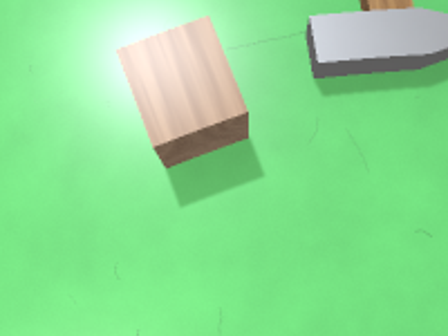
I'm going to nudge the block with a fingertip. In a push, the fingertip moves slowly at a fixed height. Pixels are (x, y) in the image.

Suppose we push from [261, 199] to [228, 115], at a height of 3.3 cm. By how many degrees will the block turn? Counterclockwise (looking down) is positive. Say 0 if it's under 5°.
6
